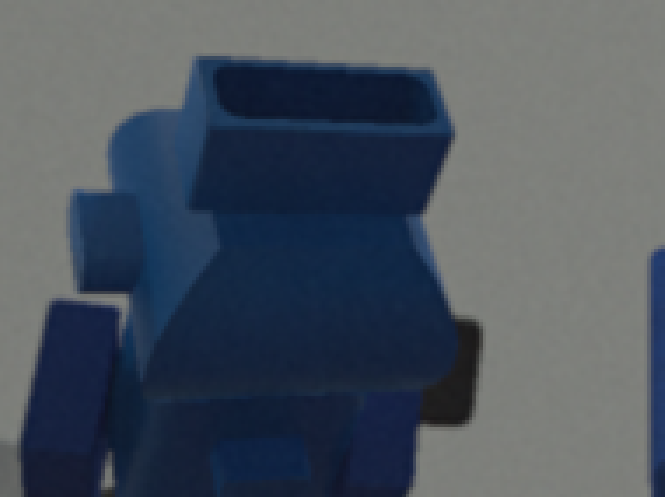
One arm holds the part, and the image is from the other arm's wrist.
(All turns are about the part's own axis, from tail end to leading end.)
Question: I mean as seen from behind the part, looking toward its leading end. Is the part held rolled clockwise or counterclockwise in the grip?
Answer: clockwise

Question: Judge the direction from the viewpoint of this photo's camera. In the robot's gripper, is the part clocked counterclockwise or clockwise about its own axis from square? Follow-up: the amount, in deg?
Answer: counterclockwise, 15°

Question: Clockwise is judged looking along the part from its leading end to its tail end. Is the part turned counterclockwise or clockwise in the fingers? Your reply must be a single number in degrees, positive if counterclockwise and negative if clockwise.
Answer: 15

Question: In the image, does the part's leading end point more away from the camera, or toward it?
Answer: toward
